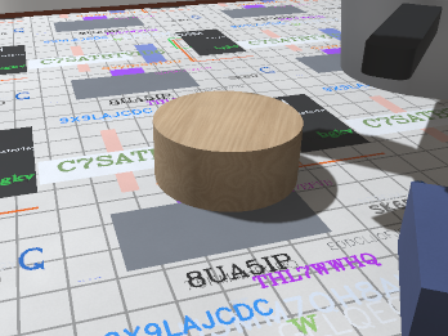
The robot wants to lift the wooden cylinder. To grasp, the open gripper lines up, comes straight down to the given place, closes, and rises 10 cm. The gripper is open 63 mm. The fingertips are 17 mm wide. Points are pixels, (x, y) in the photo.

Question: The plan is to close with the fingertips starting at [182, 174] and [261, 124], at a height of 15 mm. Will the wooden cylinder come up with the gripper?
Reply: No.
